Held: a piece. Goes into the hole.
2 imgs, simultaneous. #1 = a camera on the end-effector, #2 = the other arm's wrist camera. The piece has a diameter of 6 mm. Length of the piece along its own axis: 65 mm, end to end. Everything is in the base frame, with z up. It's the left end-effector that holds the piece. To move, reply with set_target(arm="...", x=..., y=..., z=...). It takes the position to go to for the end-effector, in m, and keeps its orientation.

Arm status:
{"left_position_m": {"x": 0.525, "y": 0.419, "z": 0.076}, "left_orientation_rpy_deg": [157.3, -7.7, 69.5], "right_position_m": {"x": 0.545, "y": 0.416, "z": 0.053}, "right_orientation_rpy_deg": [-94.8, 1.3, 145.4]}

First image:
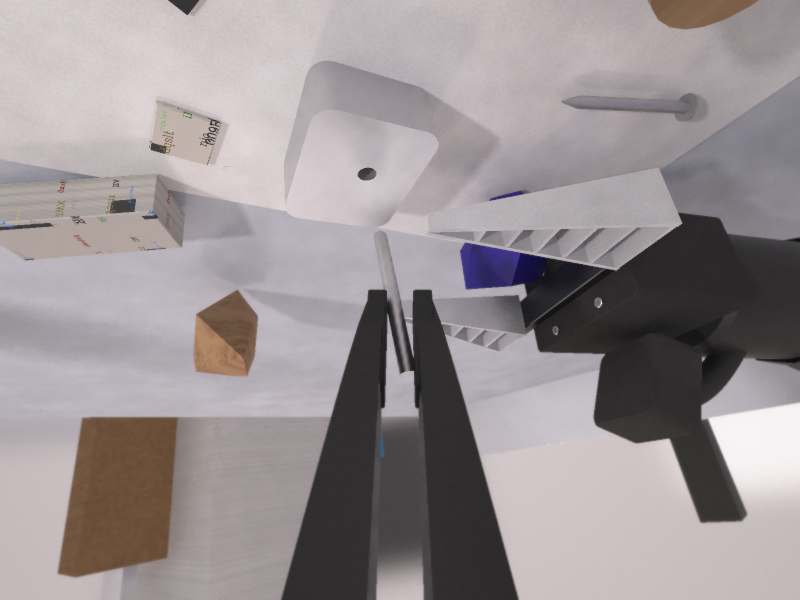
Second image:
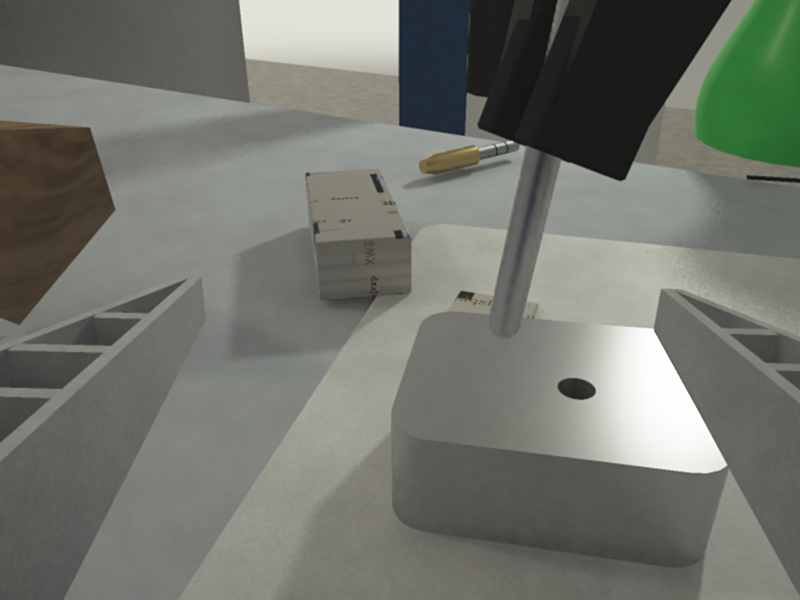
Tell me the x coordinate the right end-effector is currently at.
0.545 m
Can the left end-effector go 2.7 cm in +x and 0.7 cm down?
set_target(arm="left", x=0.552, y=0.419, z=0.069)
